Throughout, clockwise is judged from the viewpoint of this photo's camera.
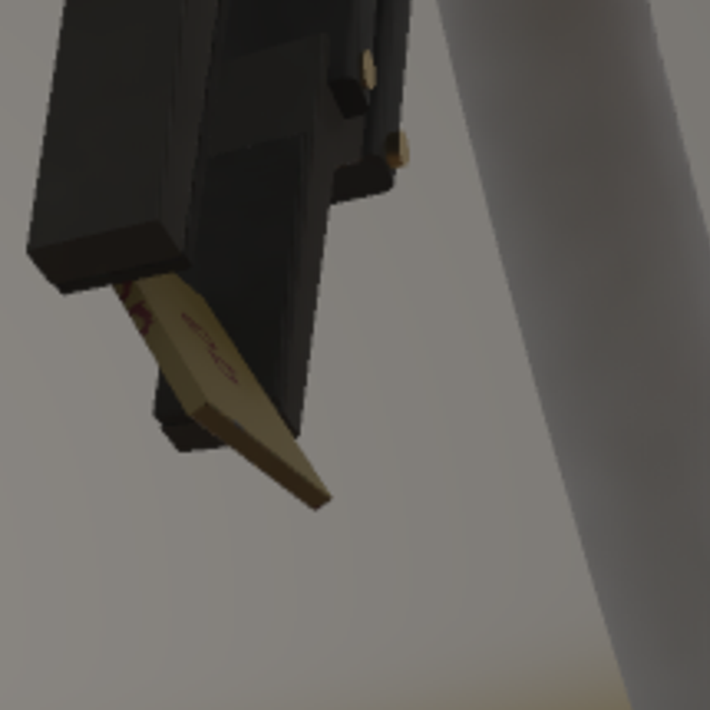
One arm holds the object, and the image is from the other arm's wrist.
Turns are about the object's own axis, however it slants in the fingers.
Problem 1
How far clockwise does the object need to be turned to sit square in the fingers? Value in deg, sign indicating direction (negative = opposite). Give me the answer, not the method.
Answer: +9.9
